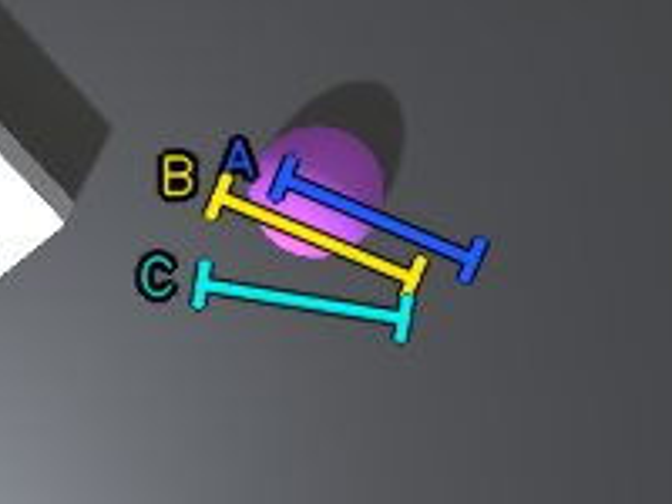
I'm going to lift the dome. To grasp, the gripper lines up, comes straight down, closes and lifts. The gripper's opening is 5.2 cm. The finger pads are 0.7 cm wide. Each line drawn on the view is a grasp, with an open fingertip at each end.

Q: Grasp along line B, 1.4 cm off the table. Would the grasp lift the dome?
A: No.
